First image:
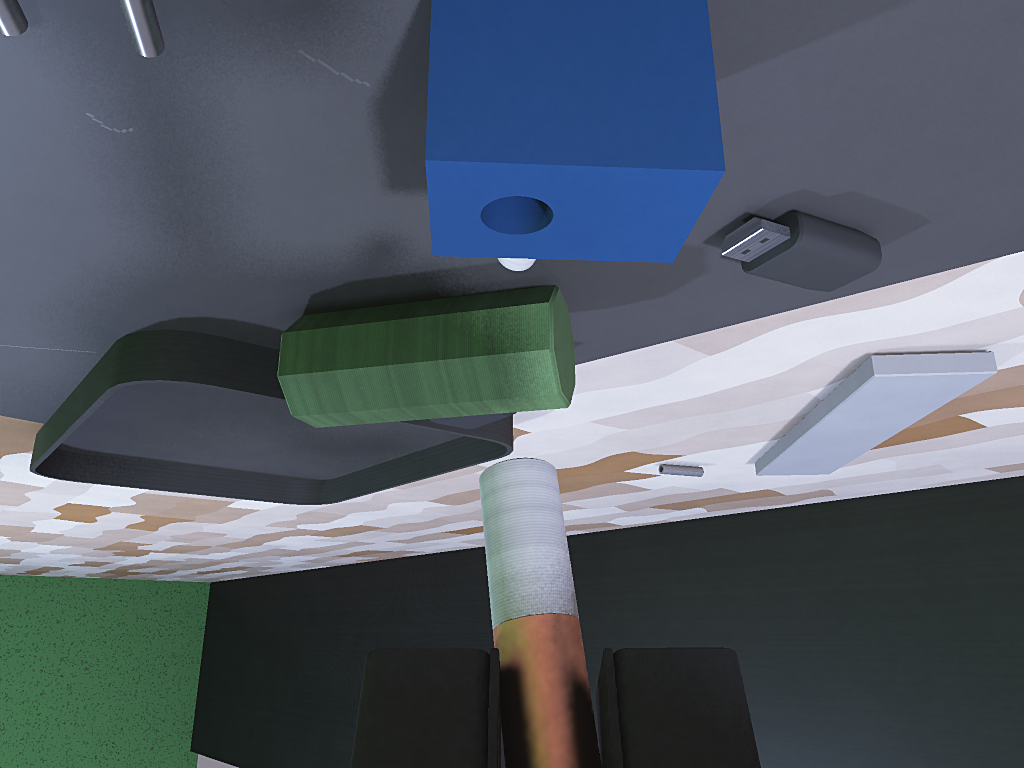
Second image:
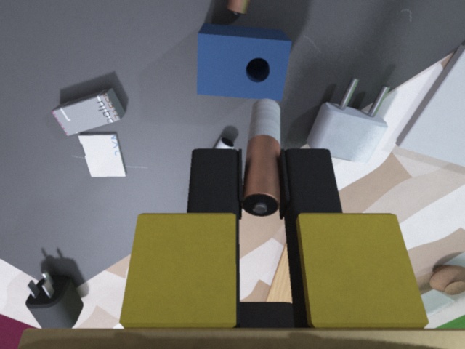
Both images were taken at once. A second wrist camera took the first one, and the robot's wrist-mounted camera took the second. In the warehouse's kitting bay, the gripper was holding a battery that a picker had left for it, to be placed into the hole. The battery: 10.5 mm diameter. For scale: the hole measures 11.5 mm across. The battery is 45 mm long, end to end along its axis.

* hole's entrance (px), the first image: [516, 216]
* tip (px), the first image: [517, 473]
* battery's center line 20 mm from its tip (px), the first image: [535, 623]
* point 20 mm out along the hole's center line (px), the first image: [517, 334]
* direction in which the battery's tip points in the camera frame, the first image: [-0.11, -0.84, 0.53]
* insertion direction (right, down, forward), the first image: [0.00, -0.95, 0.31]
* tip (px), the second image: [265, 110]
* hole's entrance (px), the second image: [257, 70]
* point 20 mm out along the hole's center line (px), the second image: [261, 83]
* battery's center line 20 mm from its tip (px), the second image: [263, 146]
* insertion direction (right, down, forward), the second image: [0.00, -0.55, 0.84]
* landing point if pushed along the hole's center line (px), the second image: [257, 77]
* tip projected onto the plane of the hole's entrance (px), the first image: [516, 204]

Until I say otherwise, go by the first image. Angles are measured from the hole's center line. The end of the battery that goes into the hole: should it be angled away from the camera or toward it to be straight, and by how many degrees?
Toward the camera, 14°

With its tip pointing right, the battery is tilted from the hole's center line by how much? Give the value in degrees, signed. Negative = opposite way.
-6

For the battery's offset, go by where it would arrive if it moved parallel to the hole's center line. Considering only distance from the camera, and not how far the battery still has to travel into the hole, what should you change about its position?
Move it farther from the camera
